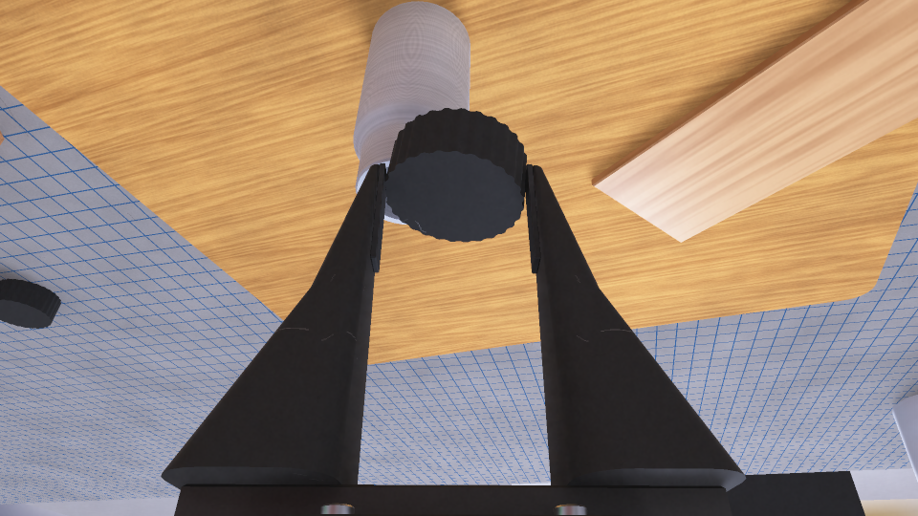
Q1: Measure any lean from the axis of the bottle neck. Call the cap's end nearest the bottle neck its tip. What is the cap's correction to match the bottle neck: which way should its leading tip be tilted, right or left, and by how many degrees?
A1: Left, 5 degrees
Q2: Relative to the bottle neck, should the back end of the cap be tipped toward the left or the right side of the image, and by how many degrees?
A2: Toward the right side, 5 degrees
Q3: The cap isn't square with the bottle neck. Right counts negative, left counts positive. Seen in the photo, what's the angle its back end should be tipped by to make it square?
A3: -5°
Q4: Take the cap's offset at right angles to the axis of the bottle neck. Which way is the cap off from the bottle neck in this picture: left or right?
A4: right
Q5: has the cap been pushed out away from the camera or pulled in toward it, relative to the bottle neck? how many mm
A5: pulled in toward the camera, 17 mm
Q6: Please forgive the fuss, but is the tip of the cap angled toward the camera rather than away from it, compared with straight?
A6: Yes
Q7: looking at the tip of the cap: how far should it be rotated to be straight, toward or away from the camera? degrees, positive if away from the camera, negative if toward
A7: +2°
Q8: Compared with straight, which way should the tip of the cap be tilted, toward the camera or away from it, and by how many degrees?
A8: Away from the camera, 2°
